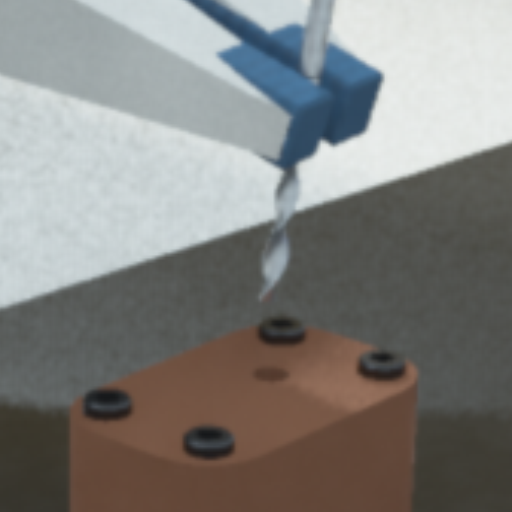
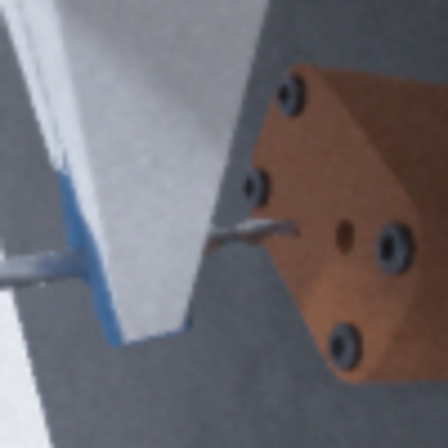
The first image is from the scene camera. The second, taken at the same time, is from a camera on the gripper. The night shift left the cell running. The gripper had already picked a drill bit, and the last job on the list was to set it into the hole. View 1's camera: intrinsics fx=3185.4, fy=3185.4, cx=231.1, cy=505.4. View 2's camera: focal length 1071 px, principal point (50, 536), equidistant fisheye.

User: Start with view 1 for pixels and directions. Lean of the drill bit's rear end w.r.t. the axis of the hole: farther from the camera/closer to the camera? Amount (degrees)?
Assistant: farther, 13°
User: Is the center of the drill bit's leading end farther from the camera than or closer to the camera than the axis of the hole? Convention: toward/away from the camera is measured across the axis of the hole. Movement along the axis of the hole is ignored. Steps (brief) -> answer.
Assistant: View 1: leading end at (267, 300), hole at (270, 374)
View 2: leading end at (293, 227), hole at (345, 236)
Let g be the gap along the axis, d the offset away from view 1's camera, and s the offset to the right in view 1
s ≈ -0.7 mm
In view 1 it looks 8.8 mm out along the axis: 0.92 g + 0.39 d = 8.8
In view 2 it looks 6.1 mm out along the axis: 0.85 g - 0.53 d - 0.01 s = 6.1
Solving: g = 8.6 mm, d = 2.3 mm
Answer: farther
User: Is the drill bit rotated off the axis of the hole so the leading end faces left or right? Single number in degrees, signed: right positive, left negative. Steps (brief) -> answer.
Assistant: Leading end at (267, 300)
30 mm back along its center line: (313, 52)
If it were straight, that would be at (274, 58)
The difference has a component of 38.8 px right
At about 8.57 px/mm, that's 38.8 / 8.57 = 4.5 mm
Its rear end leans asin(4.5 / 30) = 9° that way, so its leading end points left
Answer: -9
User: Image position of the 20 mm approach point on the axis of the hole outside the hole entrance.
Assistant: (275, 217)
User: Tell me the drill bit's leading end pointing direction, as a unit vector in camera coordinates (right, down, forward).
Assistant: [-0.18, 0.96, 0.21]
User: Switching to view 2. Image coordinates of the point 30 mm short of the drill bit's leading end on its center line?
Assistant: (73, 262)
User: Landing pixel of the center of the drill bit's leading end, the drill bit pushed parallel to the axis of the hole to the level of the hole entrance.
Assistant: (355, 231)
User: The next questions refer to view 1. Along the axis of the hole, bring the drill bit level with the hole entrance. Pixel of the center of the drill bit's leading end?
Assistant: (265, 366)
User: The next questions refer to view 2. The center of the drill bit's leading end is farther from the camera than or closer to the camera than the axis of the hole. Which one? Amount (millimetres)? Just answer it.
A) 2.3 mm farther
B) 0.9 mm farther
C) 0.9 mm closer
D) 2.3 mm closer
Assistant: D
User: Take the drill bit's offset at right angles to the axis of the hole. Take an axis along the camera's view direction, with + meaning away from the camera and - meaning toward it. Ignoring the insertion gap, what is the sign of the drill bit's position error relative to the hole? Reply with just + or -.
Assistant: -
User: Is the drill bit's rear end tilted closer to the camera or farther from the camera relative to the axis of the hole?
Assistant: closer
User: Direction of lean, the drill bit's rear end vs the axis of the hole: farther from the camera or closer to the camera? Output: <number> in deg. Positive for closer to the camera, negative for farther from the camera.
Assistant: +13
